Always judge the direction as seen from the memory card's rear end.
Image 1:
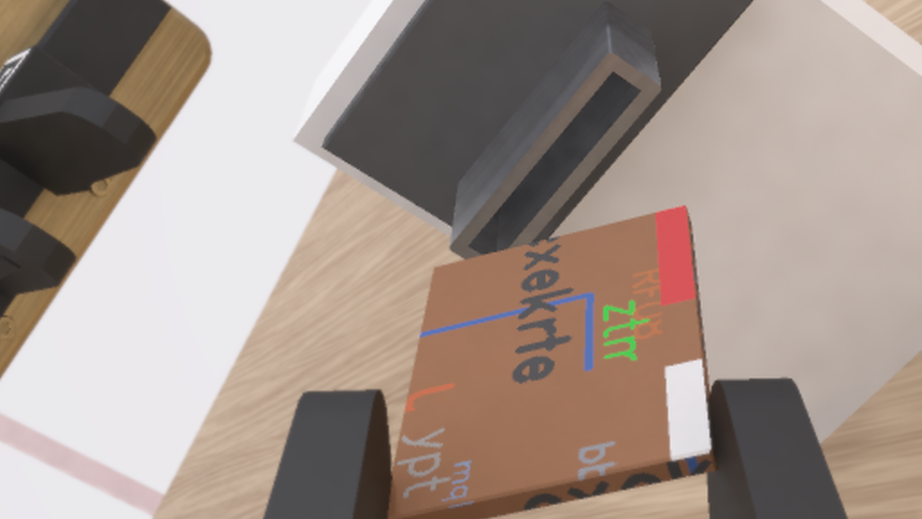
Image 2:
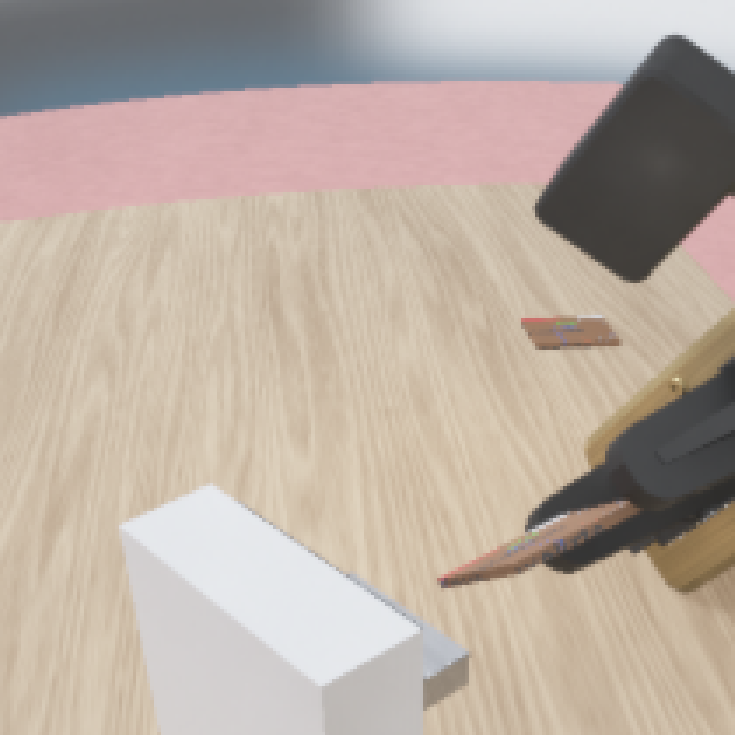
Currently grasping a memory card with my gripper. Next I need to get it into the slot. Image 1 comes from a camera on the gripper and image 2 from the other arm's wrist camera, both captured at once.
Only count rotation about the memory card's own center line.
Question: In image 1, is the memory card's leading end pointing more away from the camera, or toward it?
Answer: Away
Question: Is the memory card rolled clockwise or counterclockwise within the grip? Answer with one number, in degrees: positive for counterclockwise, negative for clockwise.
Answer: +17
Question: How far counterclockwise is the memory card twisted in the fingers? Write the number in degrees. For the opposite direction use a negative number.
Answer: +17
